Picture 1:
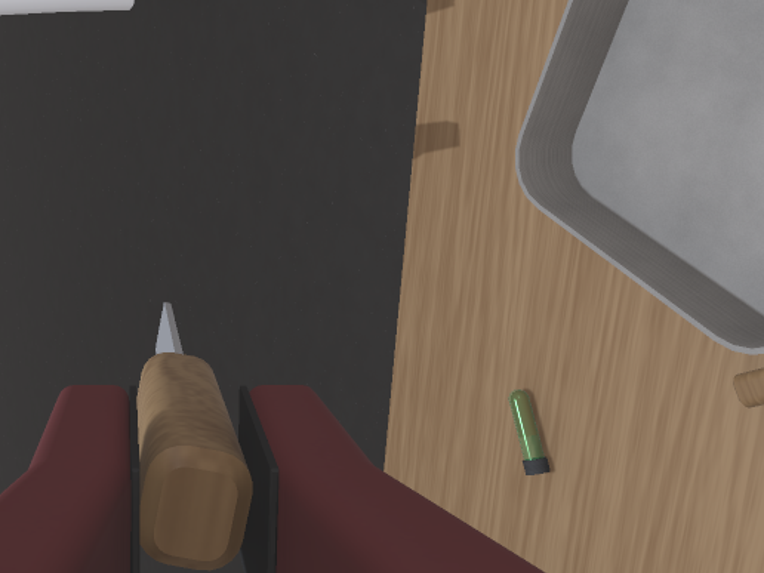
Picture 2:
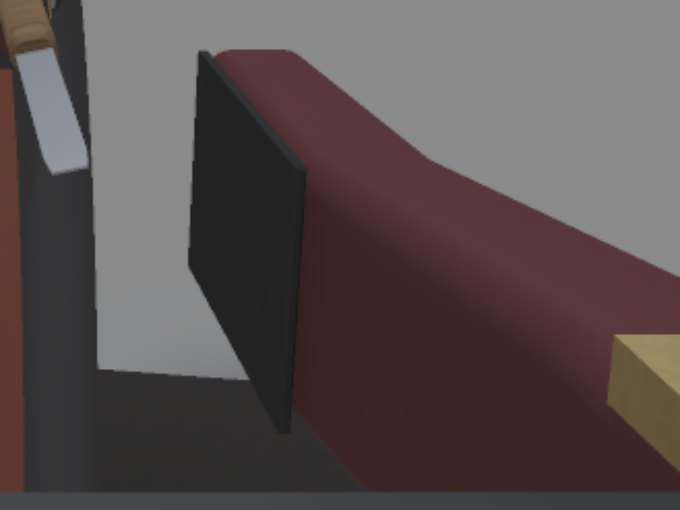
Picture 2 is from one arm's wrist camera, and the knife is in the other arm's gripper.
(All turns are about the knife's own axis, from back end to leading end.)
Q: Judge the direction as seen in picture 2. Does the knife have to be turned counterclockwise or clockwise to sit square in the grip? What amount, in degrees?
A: Clockwise, 10 deg

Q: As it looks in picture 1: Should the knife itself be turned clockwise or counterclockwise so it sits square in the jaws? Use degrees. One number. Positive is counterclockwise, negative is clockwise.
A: 10

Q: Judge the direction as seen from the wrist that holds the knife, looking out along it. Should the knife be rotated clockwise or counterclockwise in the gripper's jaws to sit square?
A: Counterclockwise

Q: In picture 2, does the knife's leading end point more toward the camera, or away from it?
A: Toward
